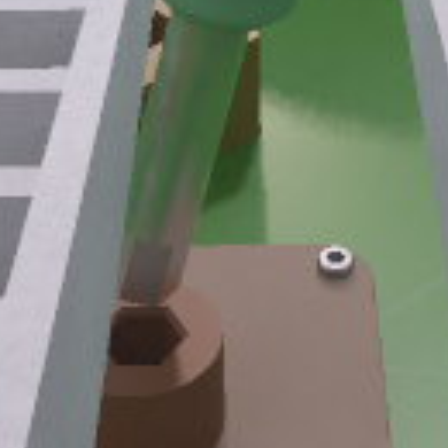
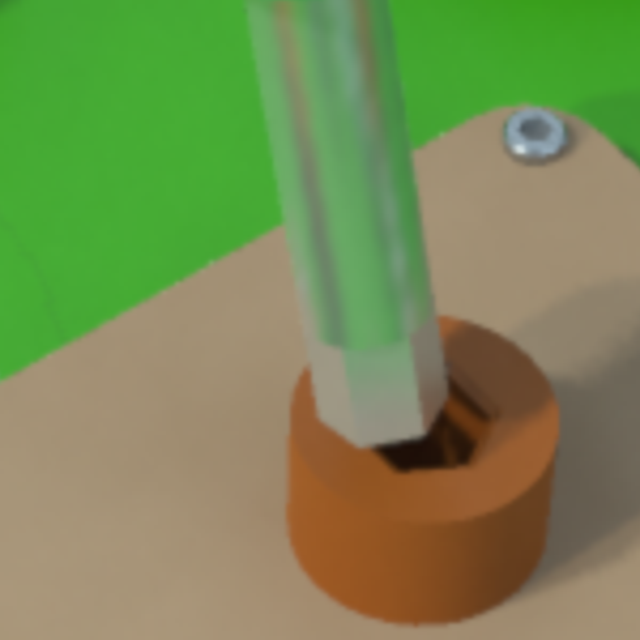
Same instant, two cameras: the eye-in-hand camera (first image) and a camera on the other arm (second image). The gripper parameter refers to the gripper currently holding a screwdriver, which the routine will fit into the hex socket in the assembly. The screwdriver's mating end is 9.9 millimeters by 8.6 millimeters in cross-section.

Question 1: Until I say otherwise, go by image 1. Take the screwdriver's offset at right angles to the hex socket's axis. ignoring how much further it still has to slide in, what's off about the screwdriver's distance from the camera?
it's too far
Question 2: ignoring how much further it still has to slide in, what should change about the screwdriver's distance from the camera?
make it closer
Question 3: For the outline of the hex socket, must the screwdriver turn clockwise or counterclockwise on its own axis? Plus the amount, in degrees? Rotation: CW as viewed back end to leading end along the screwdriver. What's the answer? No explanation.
0°
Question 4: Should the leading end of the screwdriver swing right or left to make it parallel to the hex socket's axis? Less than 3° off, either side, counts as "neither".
right
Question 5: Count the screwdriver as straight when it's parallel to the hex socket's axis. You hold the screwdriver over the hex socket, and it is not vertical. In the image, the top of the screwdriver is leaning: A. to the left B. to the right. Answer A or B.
B
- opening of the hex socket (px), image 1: (141, 335)
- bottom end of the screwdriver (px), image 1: (140, 283)
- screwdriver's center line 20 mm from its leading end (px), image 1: (175, 152)
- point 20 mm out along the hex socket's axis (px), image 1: (135, 199)
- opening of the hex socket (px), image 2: (424, 416)
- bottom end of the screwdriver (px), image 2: (384, 412)
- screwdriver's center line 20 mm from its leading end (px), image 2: (349, 197)
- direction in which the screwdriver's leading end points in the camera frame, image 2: [0.13, 0.75, 0.65]
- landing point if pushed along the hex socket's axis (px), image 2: (382, 447)
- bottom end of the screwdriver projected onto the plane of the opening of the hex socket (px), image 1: (141, 310)
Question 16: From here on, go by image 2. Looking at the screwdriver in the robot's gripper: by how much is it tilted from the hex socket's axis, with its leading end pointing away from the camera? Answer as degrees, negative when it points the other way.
-11
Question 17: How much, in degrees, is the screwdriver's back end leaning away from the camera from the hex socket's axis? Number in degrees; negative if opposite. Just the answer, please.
11
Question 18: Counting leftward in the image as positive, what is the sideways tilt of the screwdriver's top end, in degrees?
10°
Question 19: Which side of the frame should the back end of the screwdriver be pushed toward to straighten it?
Right
